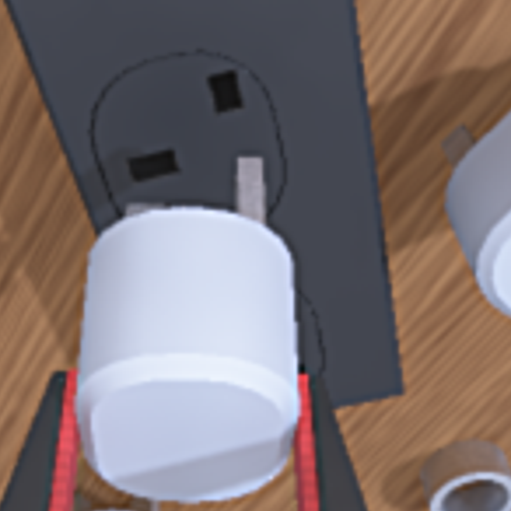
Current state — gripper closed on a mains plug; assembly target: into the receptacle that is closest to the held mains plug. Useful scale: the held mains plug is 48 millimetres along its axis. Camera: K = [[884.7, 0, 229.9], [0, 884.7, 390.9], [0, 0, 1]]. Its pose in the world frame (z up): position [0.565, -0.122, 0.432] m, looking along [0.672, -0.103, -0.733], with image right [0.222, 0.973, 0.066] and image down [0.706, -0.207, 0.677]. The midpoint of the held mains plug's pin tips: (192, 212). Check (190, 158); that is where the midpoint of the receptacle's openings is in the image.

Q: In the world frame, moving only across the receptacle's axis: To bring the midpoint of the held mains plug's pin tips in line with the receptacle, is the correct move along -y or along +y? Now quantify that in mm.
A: 1 mm +y

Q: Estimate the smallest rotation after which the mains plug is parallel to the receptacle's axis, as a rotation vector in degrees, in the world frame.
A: [-7, -15, 0]

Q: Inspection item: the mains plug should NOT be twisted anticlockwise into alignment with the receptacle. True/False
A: False

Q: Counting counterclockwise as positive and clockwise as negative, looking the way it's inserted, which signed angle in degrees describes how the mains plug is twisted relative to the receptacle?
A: -15°

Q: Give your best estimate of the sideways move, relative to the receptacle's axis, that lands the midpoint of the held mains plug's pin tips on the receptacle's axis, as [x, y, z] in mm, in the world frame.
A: [-1.0, 0.6, 0.0]

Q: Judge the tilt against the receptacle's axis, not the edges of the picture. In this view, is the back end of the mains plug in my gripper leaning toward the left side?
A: Yes

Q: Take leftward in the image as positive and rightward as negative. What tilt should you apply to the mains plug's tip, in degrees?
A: 4°

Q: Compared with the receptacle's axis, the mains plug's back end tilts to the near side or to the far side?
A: far side

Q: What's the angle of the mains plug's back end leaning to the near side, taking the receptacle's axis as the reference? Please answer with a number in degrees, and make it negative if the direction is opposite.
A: -17

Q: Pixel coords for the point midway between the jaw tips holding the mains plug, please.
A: (188, 385)

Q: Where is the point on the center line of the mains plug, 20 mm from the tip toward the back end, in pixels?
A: (190, 302)

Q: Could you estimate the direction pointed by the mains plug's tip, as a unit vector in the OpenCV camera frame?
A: [-0.01, -0.86, 0.51]

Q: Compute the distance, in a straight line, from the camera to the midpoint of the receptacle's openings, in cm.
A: 17.8 cm

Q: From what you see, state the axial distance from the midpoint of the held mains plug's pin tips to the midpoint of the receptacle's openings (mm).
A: 18

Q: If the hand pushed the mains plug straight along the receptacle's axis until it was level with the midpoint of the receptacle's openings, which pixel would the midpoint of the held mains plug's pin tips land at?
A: (188, 163)

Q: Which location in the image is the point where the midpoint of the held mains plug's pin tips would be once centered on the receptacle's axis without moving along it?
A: (193, 206)
